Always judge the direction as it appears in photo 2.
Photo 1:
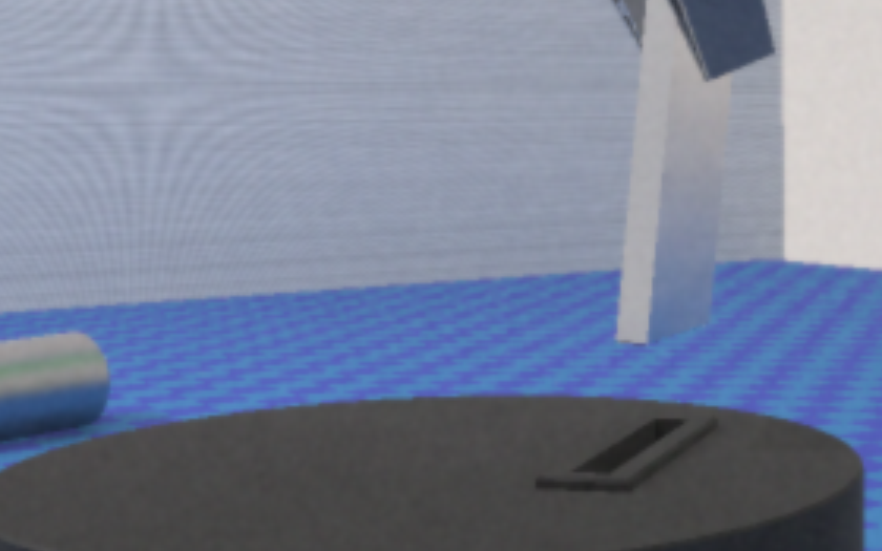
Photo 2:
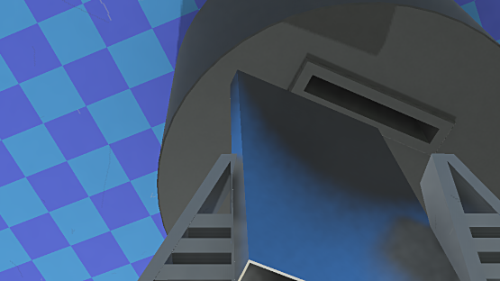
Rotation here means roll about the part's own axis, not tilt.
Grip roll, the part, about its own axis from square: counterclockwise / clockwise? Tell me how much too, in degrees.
Clockwise, 23.5 degrees
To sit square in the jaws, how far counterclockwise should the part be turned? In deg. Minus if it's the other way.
23.5
